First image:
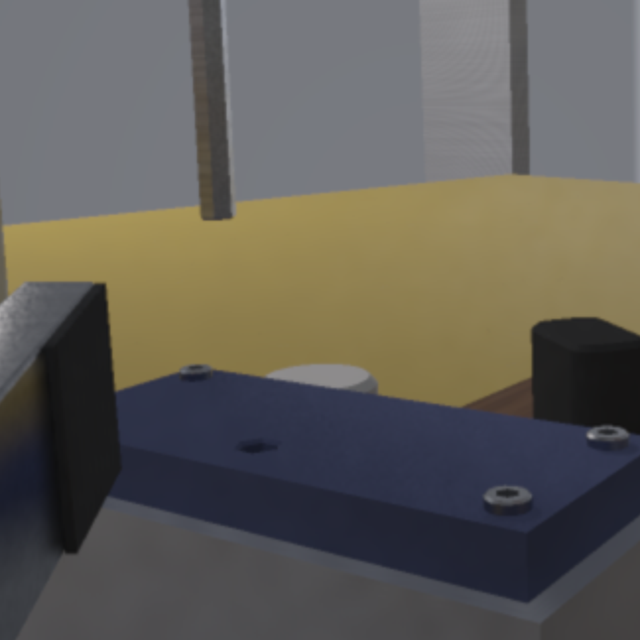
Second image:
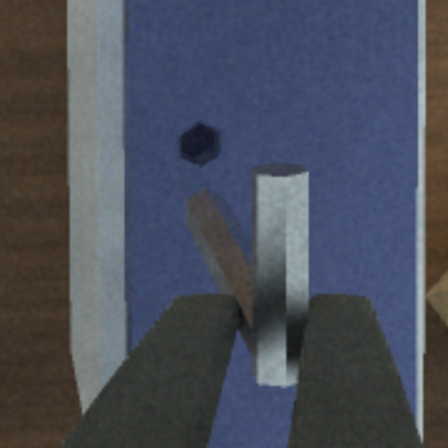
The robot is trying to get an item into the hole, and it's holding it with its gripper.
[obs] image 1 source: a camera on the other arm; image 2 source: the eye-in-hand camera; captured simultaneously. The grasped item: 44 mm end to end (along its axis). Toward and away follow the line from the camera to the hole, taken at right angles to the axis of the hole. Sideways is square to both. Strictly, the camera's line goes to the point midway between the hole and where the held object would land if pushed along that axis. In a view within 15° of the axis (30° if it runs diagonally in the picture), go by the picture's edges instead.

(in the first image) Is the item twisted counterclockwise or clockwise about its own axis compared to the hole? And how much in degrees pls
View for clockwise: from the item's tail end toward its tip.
0°
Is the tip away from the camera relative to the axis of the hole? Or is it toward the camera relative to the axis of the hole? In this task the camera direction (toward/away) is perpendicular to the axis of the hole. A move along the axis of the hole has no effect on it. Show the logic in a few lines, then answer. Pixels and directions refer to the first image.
The first image: tip at [218, 218], hole at [258, 445]
The second image: tip at [204, 208], hole at [201, 146]
Let g be the gap along the axis, d the offset away from the first image's camera, and s the offset to the right in the first image
s ≈ -3.6 mm
In the first image it looks 29.2 mm out along the axis: 0.95 g + 0.3 d = 29.2
In the second image it looks -3.1 mm across the axis (right is positive): 0.97 d + 0.23 s = -3.1
Solving: g = 31.5 mm, d = -2.3 mm
So: Toward
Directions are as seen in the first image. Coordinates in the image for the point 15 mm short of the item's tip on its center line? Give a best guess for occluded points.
[212, 102]
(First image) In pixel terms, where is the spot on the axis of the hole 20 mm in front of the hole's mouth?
[250, 300]
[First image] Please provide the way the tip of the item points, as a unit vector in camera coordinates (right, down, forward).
[0.03, 0.99, 0.13]
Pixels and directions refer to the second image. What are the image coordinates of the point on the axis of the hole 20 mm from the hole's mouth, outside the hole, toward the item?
[226, 187]
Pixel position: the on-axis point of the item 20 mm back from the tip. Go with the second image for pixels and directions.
[235, 265]
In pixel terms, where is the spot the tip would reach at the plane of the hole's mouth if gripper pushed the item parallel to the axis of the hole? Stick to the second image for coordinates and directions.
[167, 141]
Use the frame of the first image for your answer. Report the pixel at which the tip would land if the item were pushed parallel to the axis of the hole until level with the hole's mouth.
[231, 453]
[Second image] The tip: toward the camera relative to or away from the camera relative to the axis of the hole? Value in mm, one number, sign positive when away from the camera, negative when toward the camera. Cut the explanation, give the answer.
-2.8
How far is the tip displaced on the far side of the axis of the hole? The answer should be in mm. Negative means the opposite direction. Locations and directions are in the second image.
-2.8
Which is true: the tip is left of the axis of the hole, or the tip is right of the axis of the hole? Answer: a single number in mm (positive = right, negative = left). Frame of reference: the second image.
-3.2
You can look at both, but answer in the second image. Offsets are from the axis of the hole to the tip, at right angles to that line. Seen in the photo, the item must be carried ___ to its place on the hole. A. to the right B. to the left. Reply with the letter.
A
